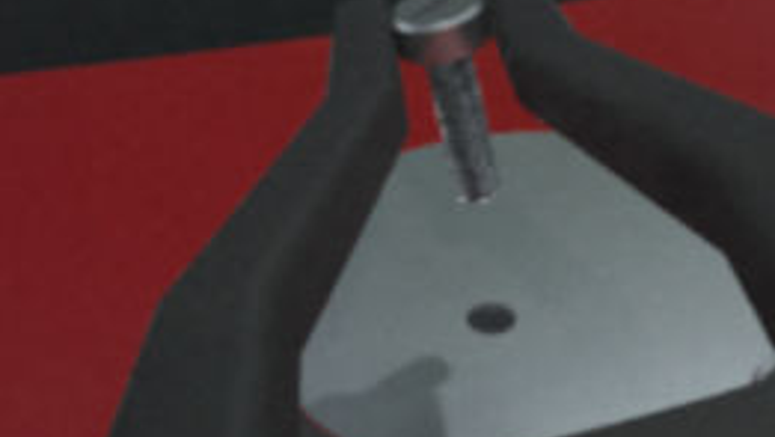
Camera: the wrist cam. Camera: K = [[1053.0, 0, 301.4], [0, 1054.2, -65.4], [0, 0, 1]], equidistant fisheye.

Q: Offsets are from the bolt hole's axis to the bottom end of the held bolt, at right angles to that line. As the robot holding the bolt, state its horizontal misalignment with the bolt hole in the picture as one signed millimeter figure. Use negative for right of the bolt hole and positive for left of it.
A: +3 mm

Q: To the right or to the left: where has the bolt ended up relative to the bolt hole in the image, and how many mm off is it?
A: To the left, 3 mm

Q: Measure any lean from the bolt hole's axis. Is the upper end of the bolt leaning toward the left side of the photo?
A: Yes

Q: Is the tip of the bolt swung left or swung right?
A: It's swung right.
